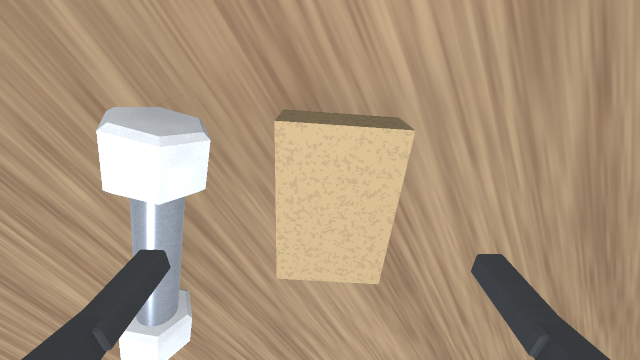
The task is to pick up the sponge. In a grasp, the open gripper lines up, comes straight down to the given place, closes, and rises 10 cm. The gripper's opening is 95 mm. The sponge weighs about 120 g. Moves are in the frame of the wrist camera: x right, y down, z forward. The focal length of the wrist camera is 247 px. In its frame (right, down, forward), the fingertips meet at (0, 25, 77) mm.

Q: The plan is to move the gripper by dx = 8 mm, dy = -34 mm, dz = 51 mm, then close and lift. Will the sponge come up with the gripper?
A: Yes

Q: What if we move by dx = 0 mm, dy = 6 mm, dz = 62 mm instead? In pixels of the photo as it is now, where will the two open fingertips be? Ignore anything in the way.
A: (236, 233) and (404, 235)

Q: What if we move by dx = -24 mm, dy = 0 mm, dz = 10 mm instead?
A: (116, 249) and (385, 253)

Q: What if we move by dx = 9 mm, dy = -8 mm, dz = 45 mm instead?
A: (243, 214) and (435, 216)

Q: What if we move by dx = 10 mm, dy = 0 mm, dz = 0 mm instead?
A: (200, 258) and (504, 262)
